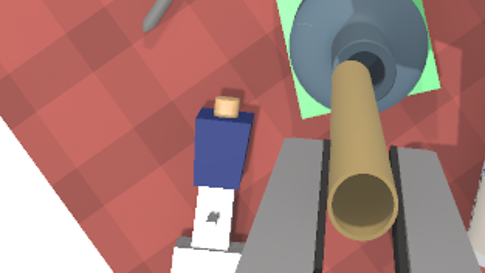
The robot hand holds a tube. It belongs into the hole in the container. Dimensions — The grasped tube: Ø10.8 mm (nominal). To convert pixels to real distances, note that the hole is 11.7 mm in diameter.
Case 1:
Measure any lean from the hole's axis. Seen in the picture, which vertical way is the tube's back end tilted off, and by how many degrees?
Up, 2°
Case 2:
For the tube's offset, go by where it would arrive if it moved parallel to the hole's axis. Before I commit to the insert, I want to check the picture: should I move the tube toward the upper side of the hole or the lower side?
Move it toward the upper side in the picture.
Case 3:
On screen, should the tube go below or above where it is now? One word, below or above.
above
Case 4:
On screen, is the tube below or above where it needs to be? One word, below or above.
below
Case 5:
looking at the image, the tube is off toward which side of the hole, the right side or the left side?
the left side
